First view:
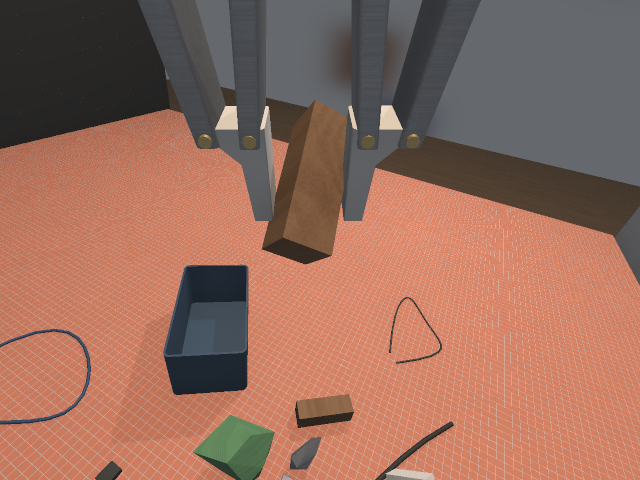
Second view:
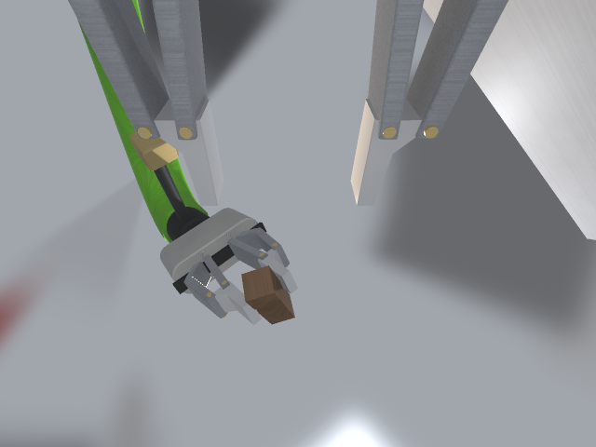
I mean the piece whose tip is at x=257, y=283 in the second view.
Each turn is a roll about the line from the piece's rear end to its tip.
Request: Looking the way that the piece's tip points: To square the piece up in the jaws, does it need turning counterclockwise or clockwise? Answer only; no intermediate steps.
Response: clockwise
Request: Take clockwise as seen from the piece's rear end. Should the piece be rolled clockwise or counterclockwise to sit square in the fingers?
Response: clockwise
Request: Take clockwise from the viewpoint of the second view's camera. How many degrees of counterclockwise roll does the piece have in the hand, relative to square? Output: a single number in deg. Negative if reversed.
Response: -29
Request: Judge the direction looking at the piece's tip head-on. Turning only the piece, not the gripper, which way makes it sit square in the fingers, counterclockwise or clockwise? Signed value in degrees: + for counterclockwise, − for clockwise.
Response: 29
